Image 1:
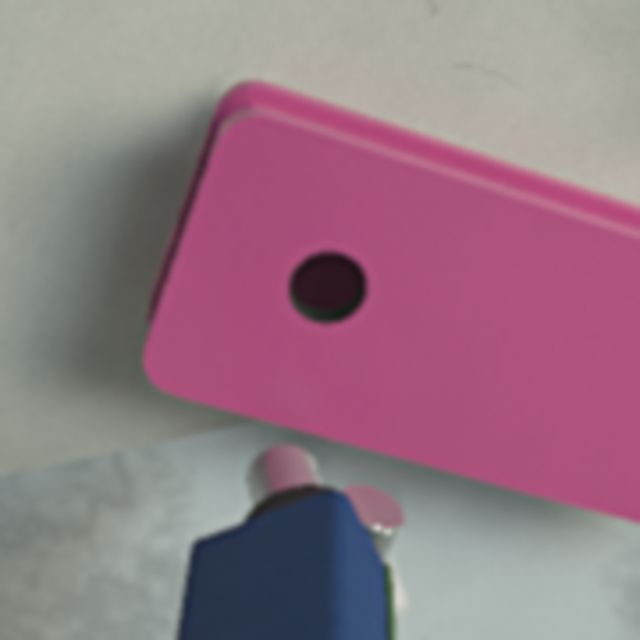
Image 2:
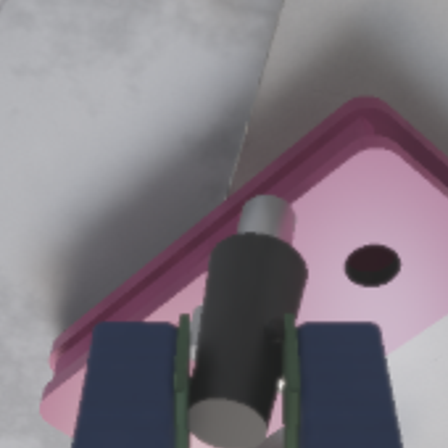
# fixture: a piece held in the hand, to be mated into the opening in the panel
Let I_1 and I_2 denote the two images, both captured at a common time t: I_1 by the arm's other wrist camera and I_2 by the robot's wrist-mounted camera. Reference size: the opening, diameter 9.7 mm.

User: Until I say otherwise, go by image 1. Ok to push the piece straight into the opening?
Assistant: Not yet. Tilt the piece's rear end 7° to the left and 8° toward the viewer, pivoting on its tip. Shift the piece 9.3 mm to the right and 22.5 mm toward the viewer. Then slide it straight in.
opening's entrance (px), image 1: (328, 288)
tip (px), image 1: (280, 472)
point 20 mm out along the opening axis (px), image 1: (342, 361)
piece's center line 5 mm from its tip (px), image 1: (287, 497)
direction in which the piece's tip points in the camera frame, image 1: [-0.23, -0.49, 0.84]
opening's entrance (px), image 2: (372, 266)
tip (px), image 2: (269, 214)
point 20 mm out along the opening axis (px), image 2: (386, 349)
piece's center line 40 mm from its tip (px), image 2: (227, 417)
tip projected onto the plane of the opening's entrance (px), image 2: (268, 196)
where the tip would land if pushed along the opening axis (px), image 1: (278, 452)
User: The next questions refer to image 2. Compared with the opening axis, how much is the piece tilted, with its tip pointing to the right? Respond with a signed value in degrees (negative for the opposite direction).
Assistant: 10
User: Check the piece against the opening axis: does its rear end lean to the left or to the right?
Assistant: left
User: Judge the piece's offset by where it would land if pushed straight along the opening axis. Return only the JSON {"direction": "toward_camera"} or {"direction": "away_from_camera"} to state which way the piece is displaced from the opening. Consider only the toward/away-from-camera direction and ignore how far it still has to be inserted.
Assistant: {"direction": "toward_camera"}
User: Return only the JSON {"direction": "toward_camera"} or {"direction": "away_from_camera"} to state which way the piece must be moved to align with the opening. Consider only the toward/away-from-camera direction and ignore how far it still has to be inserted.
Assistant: {"direction": "away_from_camera"}
